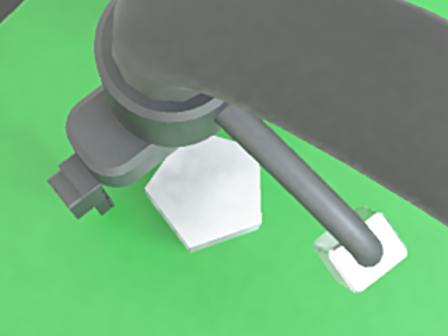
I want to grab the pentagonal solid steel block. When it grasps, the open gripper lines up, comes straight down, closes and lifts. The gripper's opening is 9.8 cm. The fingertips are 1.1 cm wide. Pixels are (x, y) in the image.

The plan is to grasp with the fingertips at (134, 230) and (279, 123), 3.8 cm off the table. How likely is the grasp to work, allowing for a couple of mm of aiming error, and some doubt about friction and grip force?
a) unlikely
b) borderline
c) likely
a
